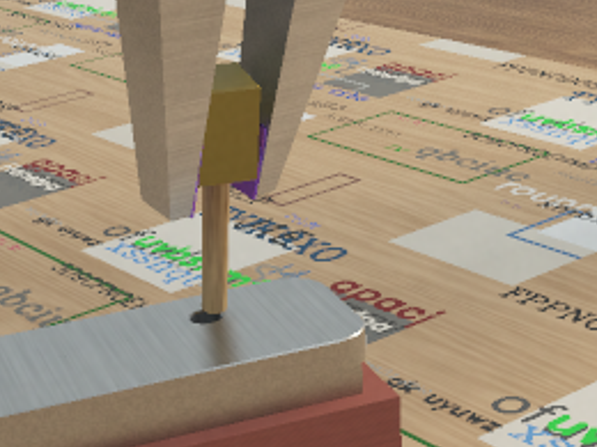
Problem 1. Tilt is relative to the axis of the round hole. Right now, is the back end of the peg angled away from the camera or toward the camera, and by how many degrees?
Toward the camera, 9 degrees
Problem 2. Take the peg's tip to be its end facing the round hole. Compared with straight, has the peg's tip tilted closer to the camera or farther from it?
Farther from the camera.
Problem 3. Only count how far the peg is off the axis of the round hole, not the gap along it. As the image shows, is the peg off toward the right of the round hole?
Yes
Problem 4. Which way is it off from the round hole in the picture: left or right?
Right
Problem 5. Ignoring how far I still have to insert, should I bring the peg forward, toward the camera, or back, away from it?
I should bring it forward.
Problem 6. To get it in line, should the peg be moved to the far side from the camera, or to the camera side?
To the camera side, 2.6 mm.
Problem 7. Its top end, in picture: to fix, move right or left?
left
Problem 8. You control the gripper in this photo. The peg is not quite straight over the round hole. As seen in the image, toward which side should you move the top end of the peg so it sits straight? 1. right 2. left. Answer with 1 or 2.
2
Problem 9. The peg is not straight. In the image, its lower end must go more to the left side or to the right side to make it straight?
right
